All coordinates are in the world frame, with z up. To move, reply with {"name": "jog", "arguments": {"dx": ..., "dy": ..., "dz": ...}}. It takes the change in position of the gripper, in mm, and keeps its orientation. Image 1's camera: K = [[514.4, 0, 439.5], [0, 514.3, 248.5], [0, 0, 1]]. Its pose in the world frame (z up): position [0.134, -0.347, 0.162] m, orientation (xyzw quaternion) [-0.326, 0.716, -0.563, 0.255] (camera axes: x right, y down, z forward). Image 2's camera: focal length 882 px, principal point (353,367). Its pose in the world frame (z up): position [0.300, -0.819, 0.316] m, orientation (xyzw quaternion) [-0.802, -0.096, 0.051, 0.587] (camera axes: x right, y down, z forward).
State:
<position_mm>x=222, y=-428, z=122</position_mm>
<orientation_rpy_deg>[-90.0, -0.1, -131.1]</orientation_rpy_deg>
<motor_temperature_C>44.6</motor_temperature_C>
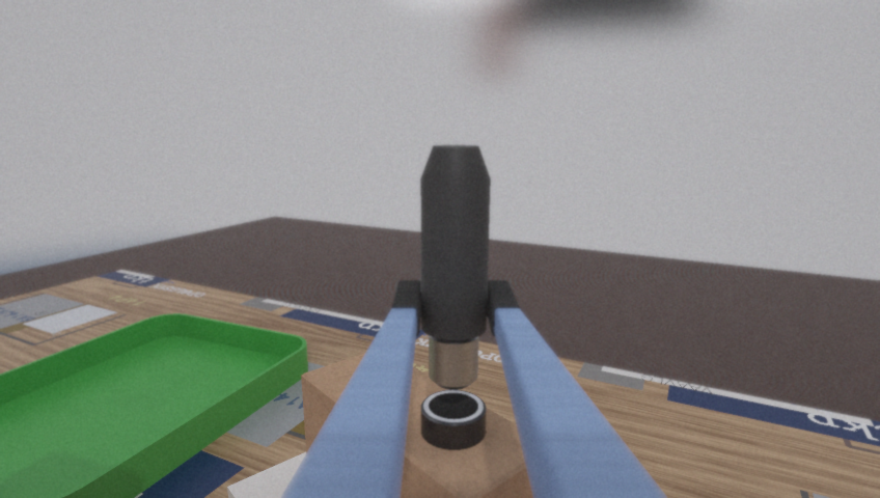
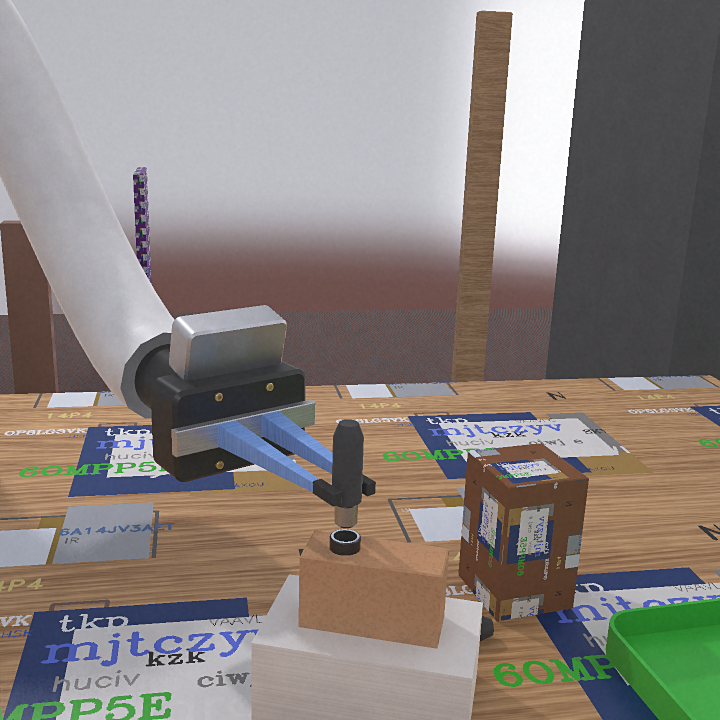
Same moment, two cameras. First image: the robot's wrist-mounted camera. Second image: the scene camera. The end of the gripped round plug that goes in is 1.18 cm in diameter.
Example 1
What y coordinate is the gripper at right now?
-428 mm

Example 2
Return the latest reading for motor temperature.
44.6 C

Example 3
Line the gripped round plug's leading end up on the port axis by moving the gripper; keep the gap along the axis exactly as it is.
{"name": "jog", "arguments": {"dx": 0, "dy": 0, "dz": 0}}

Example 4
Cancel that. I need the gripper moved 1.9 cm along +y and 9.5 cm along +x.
{"name": "jog", "arguments": {"dx": 95, "dy": 19, "dz": 0}}
